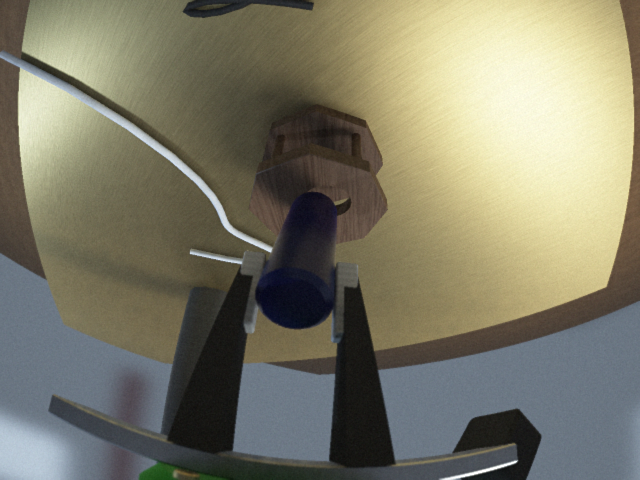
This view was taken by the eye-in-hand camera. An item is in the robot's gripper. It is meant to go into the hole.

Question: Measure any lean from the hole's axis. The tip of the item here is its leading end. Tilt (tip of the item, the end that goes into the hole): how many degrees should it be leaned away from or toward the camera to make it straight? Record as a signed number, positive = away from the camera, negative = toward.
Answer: -30°
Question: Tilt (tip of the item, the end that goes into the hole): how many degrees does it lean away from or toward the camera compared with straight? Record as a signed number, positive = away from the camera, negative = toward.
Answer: 30°
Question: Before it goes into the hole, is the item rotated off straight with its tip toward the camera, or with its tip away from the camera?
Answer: It's rotated with its tip away from the camera.
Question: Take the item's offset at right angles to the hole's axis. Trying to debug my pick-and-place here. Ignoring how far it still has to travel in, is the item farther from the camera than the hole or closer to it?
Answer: Farther
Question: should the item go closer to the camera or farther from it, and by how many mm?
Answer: closer to the camera, 3.1 mm
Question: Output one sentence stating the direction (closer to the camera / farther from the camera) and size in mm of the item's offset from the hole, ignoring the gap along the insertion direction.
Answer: The item is 3.1 mm farther from the camera.
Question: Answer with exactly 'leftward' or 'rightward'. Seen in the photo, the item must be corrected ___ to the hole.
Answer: rightward
